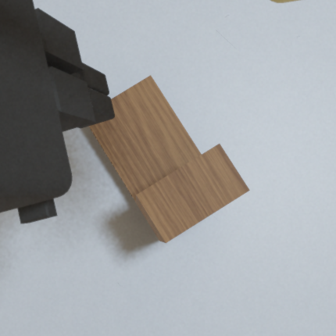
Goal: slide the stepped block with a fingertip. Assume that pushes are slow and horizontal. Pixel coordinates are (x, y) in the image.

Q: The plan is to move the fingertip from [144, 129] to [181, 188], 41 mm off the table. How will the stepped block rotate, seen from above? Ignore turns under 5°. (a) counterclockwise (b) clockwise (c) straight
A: c
